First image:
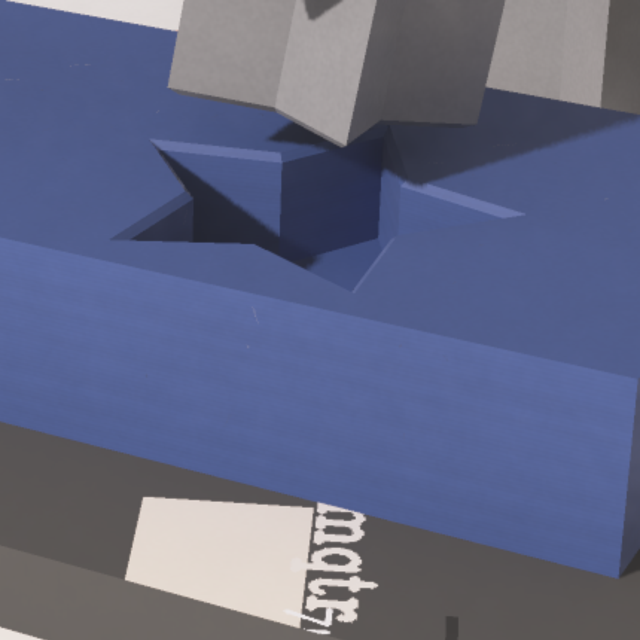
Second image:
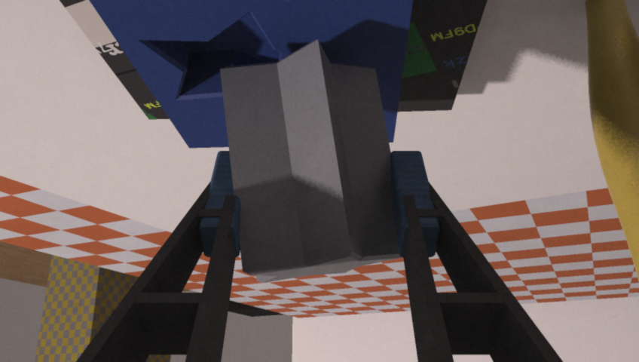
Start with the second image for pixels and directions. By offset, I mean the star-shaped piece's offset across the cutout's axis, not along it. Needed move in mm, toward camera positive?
-9.6 mm

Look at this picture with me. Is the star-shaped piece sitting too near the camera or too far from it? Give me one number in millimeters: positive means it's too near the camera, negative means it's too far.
+9.6 mm

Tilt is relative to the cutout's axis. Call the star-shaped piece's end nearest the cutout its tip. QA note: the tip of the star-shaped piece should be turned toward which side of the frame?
Right

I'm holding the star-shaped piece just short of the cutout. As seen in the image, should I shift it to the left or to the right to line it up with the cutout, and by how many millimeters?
To the left, 15.9 mm

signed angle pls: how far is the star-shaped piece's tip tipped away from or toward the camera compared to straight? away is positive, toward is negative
-5°

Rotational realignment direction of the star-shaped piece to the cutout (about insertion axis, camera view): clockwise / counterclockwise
counterclockwise

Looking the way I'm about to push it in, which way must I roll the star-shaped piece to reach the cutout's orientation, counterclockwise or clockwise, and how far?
Counterclockwise, 2°.

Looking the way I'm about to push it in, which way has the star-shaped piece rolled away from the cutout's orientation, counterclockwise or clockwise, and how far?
Clockwise, 2°.
